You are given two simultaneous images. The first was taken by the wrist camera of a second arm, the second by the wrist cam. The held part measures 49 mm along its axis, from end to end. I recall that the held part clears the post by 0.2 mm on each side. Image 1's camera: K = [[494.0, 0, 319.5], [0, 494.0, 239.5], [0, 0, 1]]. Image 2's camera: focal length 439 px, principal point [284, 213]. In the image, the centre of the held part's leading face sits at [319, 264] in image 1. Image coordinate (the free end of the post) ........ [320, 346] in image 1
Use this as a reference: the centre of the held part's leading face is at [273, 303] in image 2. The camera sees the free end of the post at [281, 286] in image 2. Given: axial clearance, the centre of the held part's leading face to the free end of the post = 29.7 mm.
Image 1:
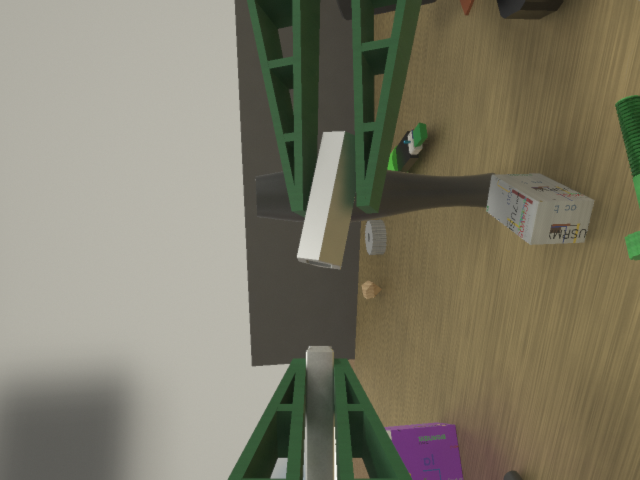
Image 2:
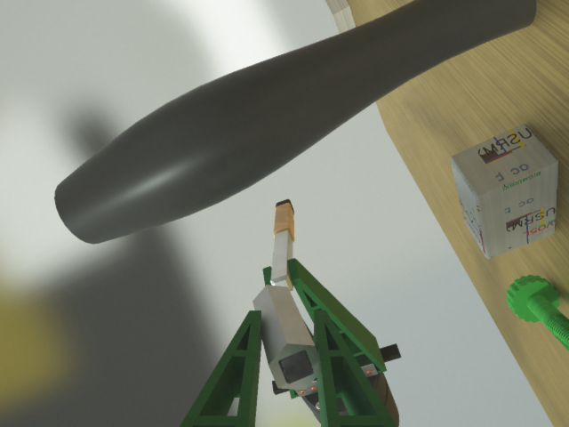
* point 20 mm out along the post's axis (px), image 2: [281, 306]
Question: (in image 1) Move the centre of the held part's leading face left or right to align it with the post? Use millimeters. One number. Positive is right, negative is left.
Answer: +0.3
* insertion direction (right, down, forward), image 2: [0.01, -0.30, 0.95]
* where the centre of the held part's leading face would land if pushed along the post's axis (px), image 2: [275, 273]
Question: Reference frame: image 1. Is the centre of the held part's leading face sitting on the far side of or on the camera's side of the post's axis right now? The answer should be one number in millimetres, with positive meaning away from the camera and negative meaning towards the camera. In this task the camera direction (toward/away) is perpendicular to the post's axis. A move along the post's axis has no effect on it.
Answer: +7.9
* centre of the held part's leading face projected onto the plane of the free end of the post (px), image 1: [319, 345]
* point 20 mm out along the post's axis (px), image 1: [320, 288]
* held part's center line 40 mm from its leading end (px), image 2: [291, 352]
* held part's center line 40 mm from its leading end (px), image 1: [339, 163]
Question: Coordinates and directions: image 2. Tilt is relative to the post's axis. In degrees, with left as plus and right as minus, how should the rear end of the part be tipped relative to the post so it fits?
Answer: +11°
